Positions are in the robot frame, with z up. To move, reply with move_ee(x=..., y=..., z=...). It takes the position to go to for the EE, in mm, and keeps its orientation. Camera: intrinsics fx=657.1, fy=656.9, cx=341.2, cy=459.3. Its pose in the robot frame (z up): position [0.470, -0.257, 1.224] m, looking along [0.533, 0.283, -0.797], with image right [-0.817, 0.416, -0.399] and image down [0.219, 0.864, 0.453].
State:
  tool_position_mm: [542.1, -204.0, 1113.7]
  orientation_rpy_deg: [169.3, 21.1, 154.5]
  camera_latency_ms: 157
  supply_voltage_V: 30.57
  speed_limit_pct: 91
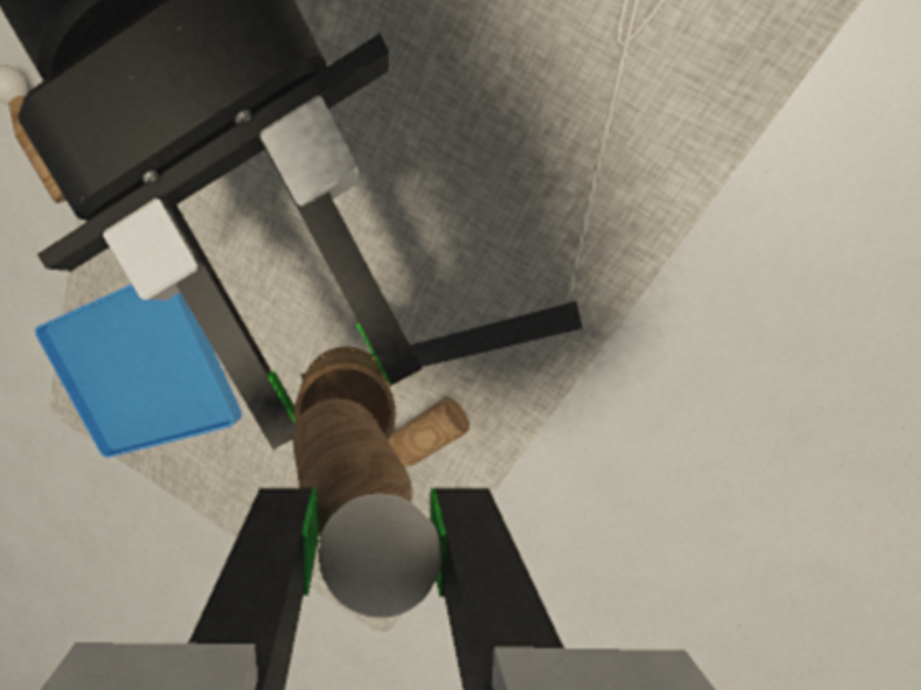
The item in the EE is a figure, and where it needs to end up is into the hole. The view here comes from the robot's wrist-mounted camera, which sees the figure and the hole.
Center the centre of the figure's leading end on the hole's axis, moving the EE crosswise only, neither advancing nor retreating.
move_ee(x=540.1, y=-203.2, z=1112.8)
